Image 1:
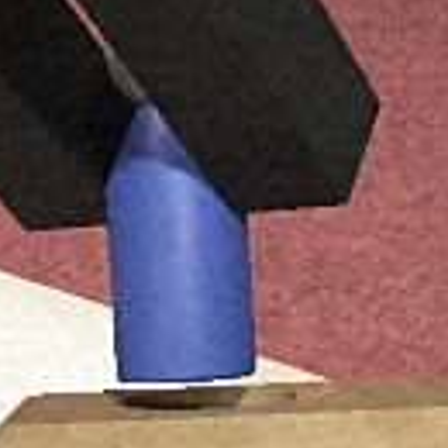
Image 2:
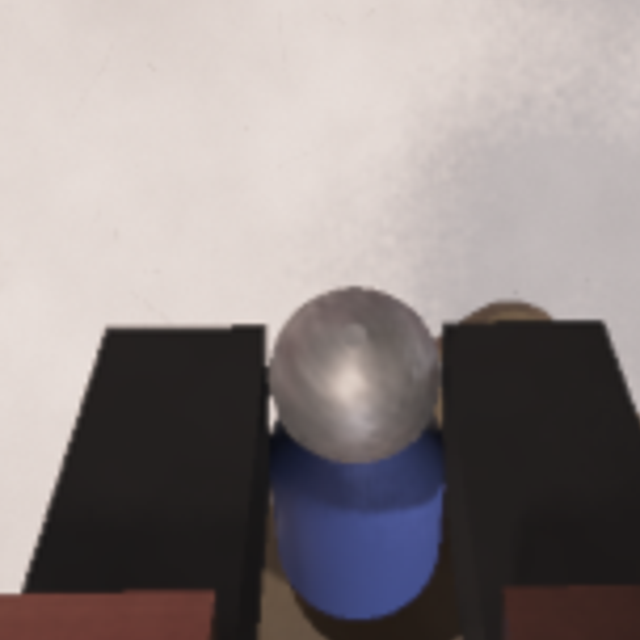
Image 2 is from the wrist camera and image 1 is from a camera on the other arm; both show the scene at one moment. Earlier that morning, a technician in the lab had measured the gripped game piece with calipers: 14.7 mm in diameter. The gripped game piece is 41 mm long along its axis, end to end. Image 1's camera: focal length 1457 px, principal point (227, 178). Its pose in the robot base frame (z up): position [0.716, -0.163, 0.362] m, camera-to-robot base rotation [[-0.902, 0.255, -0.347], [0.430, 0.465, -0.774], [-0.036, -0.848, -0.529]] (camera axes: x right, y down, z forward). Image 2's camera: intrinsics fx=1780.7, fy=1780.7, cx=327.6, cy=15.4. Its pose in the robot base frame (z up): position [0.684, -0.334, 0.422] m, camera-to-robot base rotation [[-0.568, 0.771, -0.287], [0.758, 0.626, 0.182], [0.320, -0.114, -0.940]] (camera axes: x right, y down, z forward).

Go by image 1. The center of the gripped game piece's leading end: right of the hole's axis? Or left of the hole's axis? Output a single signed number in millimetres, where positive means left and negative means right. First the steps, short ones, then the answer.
Leading end at (186, 378), hole at (205, 398)
Gap along the axis ≈ 1.9 mm
Pushed straight in, it lands at (187, 397)
Its miss has a component of 17.8 px left
Scale that way ≈ 9.71 px/mm
Offset = 17.8 / 9.71 = 1.8 mm
So: +1.8
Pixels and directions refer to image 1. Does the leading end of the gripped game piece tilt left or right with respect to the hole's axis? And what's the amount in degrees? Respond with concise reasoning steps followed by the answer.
Leading end at (186, 378)
20 mm back along its center line: (175, 186)
If it were straight, that would be at (179, 186)
The difference has a component of 3.9 px left
At about 9.56 px/mm, that's 3.9 / 9.56 = 0.4 mm
Its back end leans asin(0.4 / 20) = 1° that way, so its leading end points right
So: 1 deg right
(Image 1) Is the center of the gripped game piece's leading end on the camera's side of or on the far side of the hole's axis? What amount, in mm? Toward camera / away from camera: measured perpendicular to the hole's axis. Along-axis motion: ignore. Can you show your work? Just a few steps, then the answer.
Image 1: leading end at (186, 378), hole at (205, 398)
Image 2: leading end at (358, 540), hole at (389, 557)
Let g be the gap along the axis, d the offset away from image 1's camera, and s the offset to the right in image 1
s ≈ -1.8 mm
In image 1 it looks 2.2 mm out along the axis: 0.99 g + 0.1 d = 2.2
In image 2 it looks -3.0 mm across the axis (right is positive): -0.67 d + 0.74 s = -3.0
Solving: g = 2.0 mm, d = 2.5 mm
So: 2.5 mm to the far side
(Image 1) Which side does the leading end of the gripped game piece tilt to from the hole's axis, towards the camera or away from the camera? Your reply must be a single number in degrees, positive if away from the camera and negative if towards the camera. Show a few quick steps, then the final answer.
If it were straight, the gripped game piece would be seen about 85° from end-on
It's seen about 86° from end-on
Its back end leans 86 - 85 = 1° away from the camera, so its leading end points towards the camera
So: -1
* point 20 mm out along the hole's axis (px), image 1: (197, 203)
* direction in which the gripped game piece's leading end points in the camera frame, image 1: [0.06, 1.00, -0.06]
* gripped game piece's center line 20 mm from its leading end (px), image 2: (356, 452)
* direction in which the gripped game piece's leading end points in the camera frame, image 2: [0.02, 0.60, 0.80]
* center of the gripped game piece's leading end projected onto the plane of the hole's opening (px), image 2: (357, 547)
